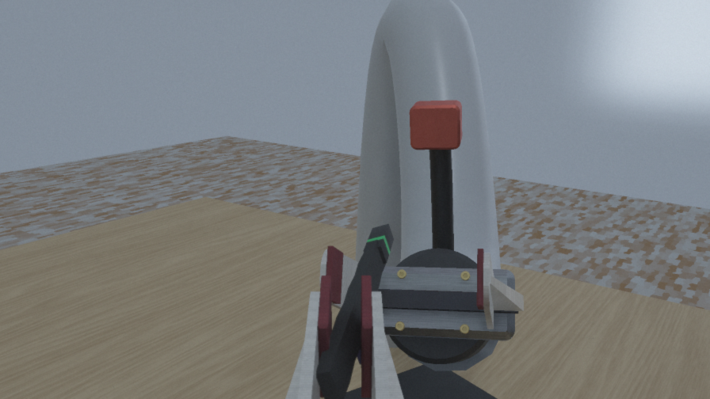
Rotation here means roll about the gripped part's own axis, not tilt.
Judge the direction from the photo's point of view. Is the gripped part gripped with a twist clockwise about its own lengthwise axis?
No
